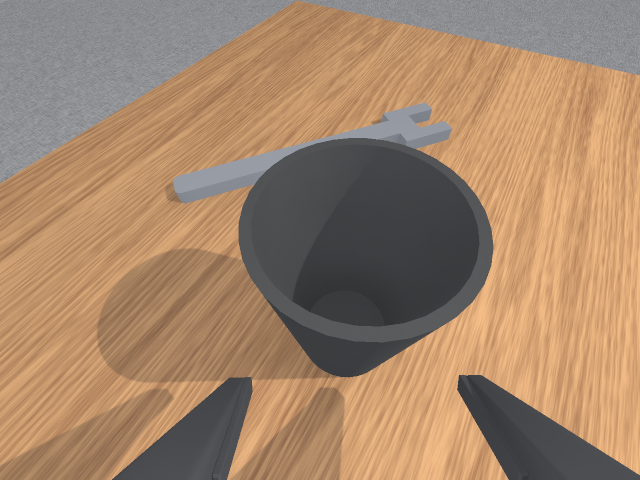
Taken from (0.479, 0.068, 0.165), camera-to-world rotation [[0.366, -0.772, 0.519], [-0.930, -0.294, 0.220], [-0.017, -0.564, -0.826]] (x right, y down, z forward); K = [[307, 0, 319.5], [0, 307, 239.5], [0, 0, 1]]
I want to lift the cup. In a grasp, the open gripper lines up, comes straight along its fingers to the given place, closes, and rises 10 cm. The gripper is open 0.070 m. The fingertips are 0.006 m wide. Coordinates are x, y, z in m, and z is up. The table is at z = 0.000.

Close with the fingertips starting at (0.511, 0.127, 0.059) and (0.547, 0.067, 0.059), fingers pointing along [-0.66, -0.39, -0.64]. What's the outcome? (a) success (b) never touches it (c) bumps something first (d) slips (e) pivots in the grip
c
